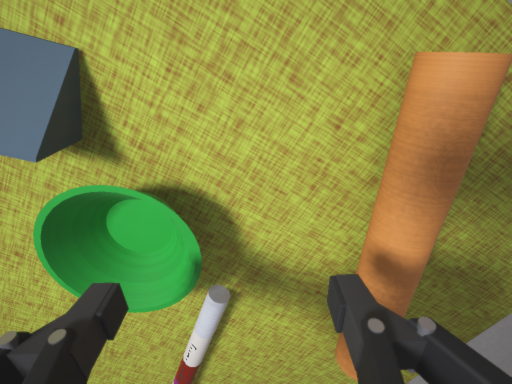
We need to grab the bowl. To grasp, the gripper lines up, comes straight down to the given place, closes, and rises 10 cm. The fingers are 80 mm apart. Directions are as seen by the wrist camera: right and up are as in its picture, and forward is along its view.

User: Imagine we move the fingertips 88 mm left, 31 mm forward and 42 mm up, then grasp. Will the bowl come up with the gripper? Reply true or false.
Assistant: false
